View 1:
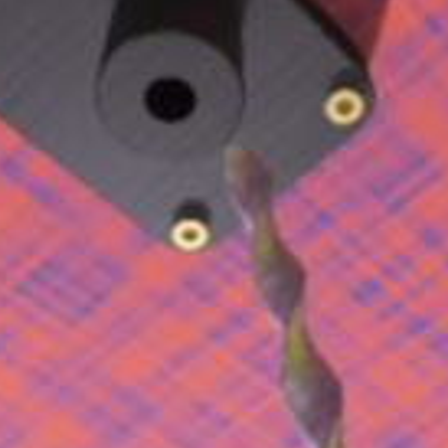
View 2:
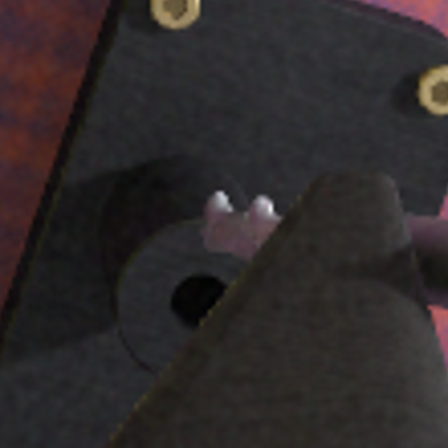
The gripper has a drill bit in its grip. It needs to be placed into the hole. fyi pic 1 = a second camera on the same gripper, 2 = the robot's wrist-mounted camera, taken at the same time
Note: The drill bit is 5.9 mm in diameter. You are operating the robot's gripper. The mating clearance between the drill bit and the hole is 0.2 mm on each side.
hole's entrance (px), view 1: x=170, y=100
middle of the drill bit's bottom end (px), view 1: x=244, y=157
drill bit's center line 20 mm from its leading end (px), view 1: x=281, y=284
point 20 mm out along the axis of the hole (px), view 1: x=161, y=188
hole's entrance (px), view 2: x=200, y=304
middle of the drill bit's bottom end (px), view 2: x=216, y=221
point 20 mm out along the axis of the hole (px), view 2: x=228, y=386
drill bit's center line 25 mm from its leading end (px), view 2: x=292, y=235
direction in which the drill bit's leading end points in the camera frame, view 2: [-0.23, 0.14, 0.96]
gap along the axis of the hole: 4.5 mm
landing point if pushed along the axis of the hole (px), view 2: x=210, y=207
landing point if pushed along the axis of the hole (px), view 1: x=243, y=138
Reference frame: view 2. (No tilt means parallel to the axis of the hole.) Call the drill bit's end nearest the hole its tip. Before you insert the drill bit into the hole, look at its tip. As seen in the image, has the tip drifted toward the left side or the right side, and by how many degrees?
The left side, 12.4 degrees
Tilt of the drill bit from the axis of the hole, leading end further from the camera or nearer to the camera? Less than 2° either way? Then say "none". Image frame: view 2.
further
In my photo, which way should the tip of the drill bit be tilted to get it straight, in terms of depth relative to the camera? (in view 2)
Toward the camera
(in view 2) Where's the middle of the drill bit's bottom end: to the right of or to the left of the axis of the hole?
right
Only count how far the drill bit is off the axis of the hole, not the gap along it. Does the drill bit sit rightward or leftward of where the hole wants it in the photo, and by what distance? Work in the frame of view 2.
Rightward, 4.3 mm
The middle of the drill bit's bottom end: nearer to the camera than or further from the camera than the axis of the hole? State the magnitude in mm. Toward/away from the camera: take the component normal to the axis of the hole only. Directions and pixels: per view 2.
9.3 mm nearer
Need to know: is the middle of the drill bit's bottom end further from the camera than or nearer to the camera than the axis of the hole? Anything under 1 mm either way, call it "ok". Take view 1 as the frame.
further
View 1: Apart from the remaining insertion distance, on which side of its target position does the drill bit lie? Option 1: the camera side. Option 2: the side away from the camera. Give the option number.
2
